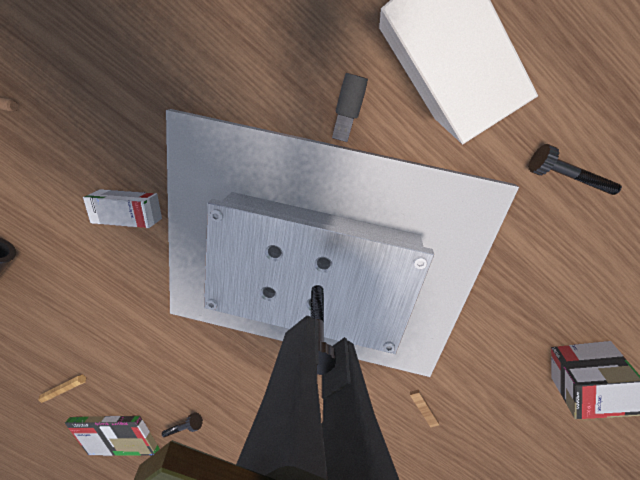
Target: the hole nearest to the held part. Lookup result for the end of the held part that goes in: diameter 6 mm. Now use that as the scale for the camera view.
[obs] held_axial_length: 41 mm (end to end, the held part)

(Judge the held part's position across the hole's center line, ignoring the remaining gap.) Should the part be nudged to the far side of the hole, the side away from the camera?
No

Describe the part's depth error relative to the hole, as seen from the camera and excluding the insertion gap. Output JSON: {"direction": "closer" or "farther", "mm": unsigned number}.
{"direction": "farther", "mm": 1}

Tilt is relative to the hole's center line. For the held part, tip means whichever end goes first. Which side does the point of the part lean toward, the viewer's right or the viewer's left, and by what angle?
The viewer's left, 9°

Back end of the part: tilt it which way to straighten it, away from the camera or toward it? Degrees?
Toward the camera, 6°

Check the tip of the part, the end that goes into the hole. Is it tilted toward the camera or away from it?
Toward the camera
